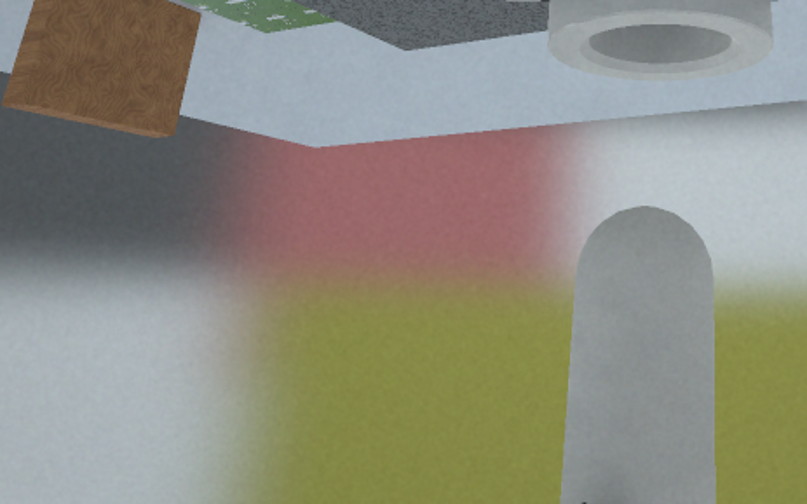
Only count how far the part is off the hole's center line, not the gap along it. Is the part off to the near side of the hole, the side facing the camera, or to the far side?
far

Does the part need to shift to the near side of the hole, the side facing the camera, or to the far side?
near

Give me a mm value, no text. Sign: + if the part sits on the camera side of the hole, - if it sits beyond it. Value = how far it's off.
-9

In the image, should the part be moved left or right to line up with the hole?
Right

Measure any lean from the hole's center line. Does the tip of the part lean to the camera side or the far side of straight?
It leans to the far side, by 4°.

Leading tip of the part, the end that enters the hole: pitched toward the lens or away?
Away

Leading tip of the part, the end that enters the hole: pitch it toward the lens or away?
Toward the lens

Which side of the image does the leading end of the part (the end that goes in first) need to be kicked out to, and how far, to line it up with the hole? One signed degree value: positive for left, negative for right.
2°

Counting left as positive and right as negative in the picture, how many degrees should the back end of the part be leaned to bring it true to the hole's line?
-2°
